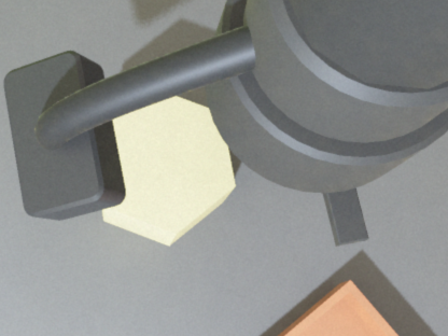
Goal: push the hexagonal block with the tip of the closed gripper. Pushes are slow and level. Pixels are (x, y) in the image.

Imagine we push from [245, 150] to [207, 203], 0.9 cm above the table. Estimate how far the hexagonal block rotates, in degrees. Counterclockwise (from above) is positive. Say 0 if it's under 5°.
-20

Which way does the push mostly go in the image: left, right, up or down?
down
